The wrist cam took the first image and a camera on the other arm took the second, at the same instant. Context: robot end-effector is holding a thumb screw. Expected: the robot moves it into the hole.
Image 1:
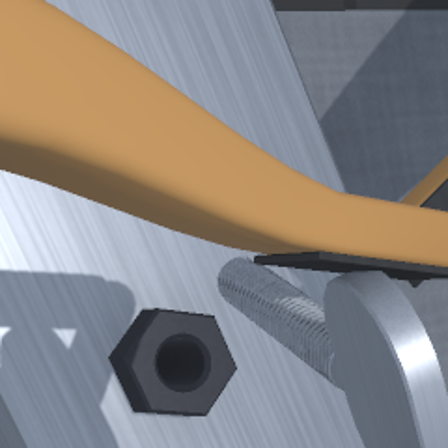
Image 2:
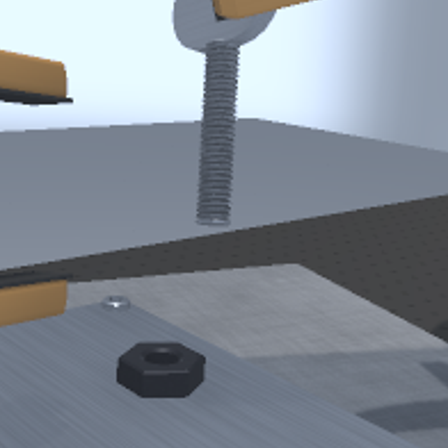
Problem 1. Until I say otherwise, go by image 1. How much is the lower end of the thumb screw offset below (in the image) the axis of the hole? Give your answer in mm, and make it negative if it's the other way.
-10

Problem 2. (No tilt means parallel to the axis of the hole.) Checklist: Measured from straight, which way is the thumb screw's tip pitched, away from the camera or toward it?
The tip is pitched 8° away from the camera.

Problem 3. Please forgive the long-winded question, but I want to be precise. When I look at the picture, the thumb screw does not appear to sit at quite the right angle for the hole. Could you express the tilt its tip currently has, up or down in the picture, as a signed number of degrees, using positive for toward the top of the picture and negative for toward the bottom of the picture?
+19°

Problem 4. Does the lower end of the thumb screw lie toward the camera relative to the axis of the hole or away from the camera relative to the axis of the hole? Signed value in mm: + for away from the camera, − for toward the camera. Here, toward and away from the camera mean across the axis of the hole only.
-5
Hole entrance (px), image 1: (183, 362)
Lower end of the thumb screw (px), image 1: (241, 279)
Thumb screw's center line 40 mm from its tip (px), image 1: (396, 395)
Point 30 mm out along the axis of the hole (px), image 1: (299, 359)
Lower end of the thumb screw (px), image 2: (212, 224)
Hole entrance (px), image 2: (161, 355)
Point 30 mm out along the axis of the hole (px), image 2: (169, 192)
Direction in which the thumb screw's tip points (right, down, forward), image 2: [-0.06, 0.99, -0.16]
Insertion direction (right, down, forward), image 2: [-0.05, 0.98, 0.20]
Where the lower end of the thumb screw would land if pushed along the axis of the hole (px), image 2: (204, 375)
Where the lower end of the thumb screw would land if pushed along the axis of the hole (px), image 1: (141, 291)

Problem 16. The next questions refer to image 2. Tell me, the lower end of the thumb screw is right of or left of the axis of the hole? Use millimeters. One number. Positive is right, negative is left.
8

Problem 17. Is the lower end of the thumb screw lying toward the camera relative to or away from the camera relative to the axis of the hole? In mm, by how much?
Toward, 8 mm

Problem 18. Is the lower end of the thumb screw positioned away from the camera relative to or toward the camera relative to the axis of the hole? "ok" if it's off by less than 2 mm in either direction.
Toward
